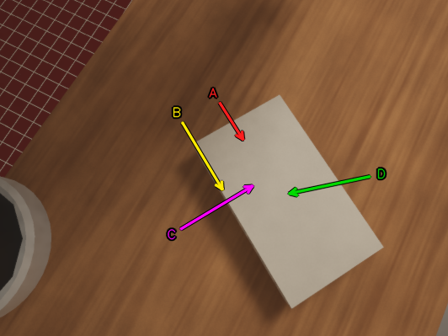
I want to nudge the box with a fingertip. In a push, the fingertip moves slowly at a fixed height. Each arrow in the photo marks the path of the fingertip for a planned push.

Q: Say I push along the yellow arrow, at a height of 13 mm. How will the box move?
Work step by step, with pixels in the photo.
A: The push goes from [182, 122] to [222, 189].
In the photo, it goes mostly down.
The center of mass is at [282, 195].
The push's line passes left of the center of mass.
Pushing down, left of the center of mass, turns it counterclockwise.
Answer: It slides, and turns counterclockwise by about 20° (seen from above).
